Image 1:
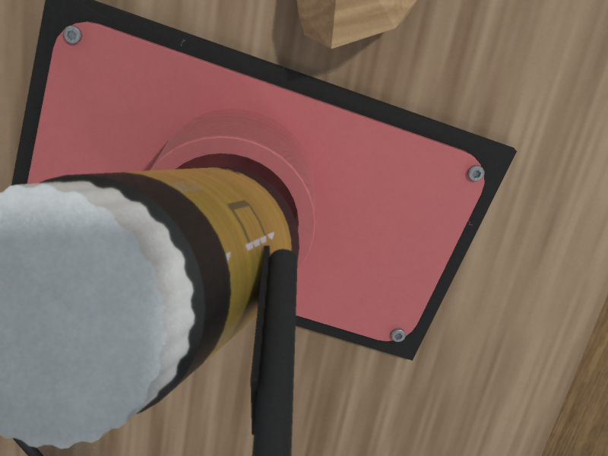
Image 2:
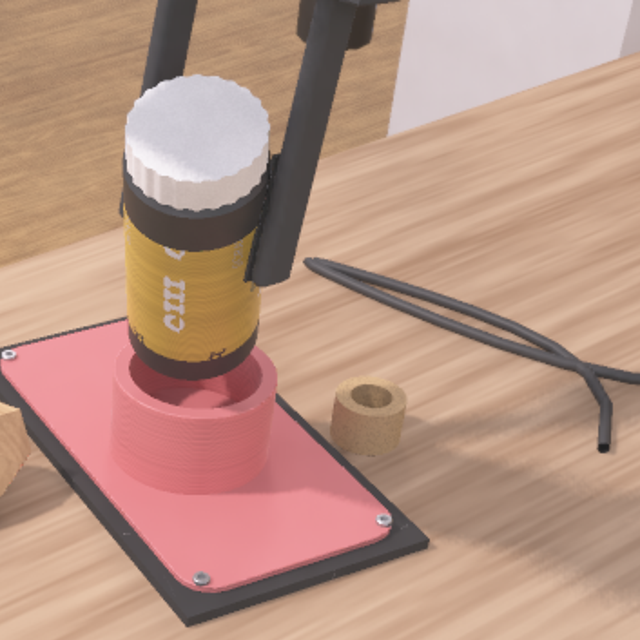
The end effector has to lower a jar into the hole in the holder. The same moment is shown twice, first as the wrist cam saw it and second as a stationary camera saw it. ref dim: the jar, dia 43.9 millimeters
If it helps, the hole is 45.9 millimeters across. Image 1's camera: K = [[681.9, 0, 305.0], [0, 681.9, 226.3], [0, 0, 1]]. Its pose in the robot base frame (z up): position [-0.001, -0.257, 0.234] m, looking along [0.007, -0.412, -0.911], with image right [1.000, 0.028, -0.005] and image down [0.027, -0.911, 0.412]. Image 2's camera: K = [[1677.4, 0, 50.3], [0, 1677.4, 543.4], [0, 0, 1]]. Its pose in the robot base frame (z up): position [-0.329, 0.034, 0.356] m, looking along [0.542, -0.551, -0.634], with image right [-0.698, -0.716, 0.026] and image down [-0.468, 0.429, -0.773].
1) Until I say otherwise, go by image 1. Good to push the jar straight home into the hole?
No. Swing the jar's rear end 15.3° to the right and 14.8° away from the viewer, pivoting on its leading end. Shift the jar 1.9 mm to the left and 1.3 mm away from the viewer. Then guide it straight in.
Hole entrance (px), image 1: [225, 223]
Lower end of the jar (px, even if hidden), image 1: [227, 242]
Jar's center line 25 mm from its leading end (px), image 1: [197, 254]
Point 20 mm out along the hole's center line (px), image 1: [217, 251]
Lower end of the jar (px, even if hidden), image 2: [192, 330]
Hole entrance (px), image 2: [195, 370]
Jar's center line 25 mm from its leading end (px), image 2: [193, 283]
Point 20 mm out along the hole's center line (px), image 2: [200, 320]
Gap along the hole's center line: 15.3 mm
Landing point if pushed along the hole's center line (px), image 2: [189, 368]
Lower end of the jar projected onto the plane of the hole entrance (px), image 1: [232, 221]
